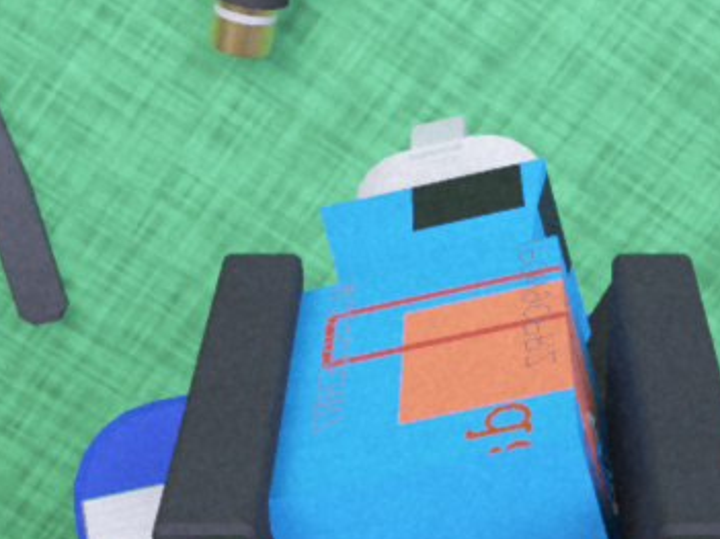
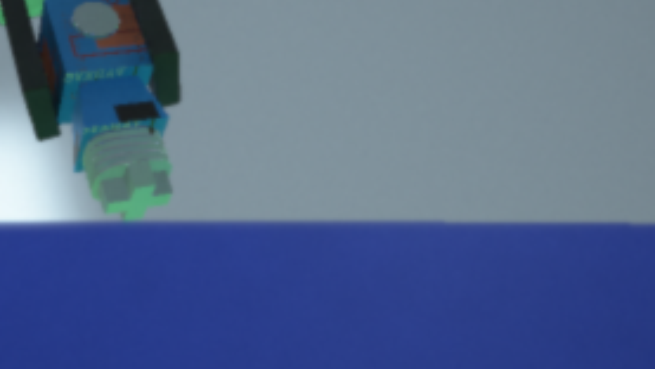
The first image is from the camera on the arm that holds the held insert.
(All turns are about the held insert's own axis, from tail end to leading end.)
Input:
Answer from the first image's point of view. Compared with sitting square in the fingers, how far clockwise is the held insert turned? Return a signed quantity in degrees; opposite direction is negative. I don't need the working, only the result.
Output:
-14

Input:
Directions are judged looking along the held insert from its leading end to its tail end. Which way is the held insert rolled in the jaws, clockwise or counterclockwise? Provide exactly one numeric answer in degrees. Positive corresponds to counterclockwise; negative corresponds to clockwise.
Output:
-14

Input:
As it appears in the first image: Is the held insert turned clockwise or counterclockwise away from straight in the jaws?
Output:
counterclockwise

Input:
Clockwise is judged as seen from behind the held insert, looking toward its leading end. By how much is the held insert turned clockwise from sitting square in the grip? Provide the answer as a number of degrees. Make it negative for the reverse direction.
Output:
-14
